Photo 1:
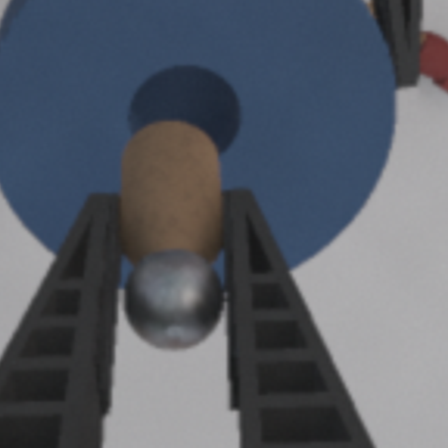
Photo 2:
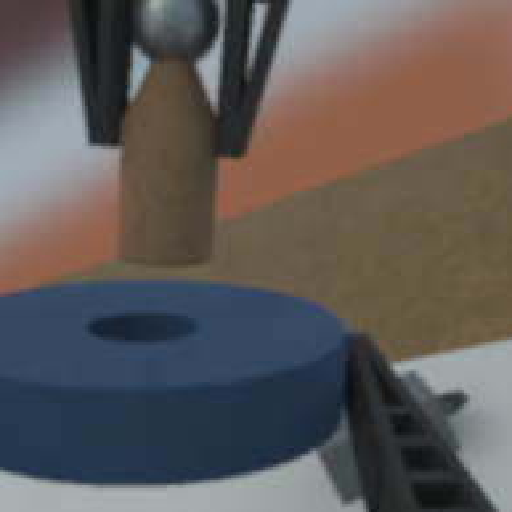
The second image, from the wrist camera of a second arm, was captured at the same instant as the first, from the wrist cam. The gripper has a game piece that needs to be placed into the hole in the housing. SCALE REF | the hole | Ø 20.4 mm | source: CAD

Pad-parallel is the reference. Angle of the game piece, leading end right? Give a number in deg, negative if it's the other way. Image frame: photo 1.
-2

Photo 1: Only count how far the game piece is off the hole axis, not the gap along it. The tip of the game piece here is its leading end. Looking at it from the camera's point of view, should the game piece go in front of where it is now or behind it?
front

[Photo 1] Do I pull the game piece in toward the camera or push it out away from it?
Pull it in toward the camera, 2.0 mm.

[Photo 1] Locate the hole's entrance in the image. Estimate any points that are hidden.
(185, 117)

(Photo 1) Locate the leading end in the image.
(170, 162)

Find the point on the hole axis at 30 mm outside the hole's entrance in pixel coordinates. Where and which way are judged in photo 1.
(198, 203)

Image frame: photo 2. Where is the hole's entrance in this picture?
(143, 326)

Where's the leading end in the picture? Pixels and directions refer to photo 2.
(164, 258)

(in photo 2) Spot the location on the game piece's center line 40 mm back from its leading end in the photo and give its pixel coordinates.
(175, 13)

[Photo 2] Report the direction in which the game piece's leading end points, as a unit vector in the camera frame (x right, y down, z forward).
[-0.05, 0.95, 0.32]

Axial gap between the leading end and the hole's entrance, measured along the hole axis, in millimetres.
11.9 mm

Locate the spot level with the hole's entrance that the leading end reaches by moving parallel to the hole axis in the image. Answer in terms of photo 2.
(164, 324)

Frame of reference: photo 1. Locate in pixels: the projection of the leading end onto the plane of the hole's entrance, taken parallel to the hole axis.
(166, 130)
